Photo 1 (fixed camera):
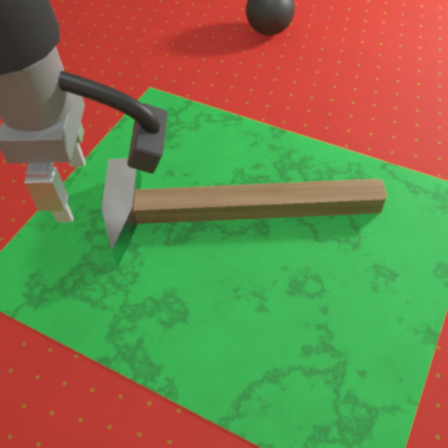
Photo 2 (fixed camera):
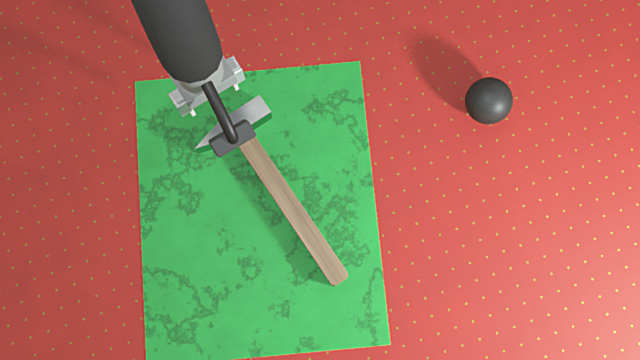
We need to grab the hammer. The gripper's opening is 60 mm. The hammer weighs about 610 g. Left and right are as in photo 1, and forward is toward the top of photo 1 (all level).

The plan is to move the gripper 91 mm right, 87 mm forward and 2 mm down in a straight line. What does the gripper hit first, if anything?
Nothing
